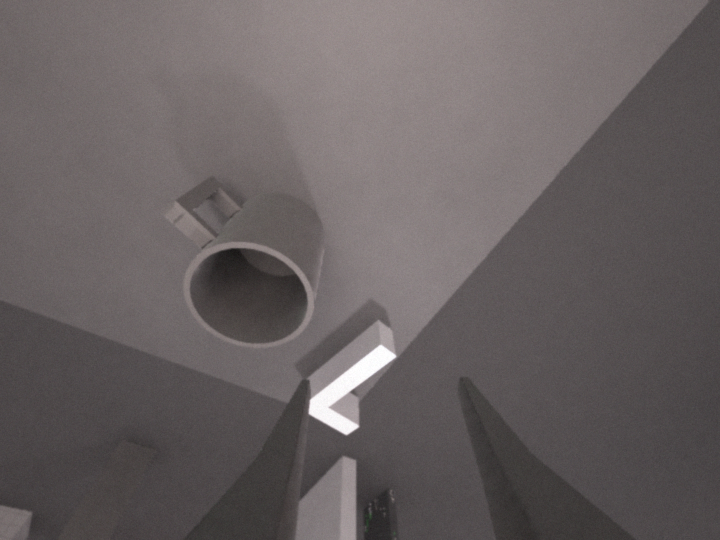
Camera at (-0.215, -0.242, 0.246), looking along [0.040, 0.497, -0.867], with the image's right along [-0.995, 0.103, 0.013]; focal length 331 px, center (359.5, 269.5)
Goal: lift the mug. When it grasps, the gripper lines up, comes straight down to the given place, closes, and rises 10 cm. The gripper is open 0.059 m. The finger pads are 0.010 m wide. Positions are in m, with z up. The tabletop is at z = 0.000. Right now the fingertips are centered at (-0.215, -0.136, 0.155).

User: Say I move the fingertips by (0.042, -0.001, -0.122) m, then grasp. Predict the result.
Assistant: It's held firmly, and lifts cleanly.

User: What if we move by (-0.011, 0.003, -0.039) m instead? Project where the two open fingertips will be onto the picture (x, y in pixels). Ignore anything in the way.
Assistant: (342, 326) and (460, 324)

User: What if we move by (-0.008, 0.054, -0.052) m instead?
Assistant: (349, 378) and (445, 376)

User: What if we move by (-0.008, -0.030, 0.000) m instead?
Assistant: (316, 326) and (483, 323)

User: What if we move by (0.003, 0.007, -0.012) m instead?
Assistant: (309, 376) and (443, 373)
